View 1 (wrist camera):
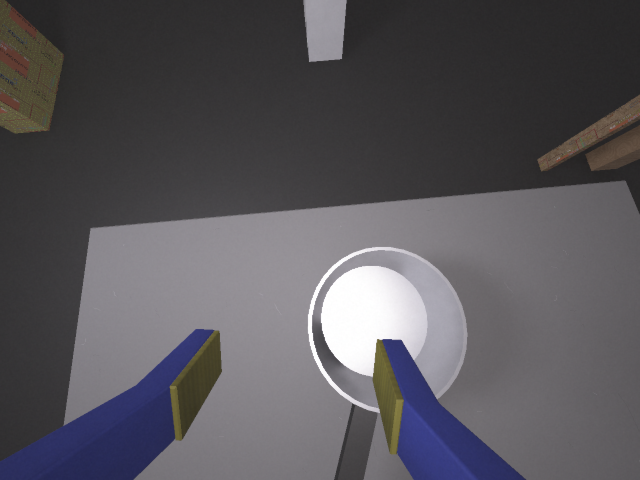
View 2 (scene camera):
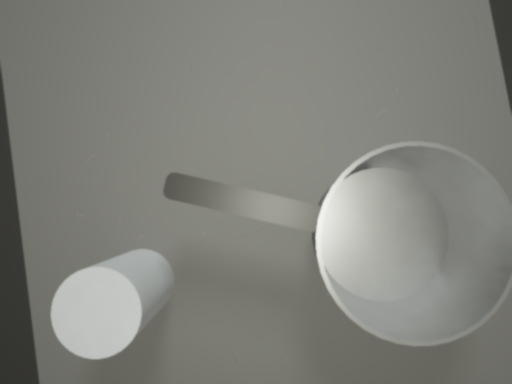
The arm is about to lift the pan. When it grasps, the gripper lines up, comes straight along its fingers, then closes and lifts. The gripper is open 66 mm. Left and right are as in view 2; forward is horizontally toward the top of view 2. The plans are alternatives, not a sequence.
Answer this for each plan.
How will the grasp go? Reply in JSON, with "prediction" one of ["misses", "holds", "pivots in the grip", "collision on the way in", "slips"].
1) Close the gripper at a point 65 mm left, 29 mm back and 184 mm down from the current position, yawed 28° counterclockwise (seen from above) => {"prediction": "collision on the way in"}
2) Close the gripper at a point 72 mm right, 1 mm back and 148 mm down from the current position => {"prediction": "collision on the way in"}
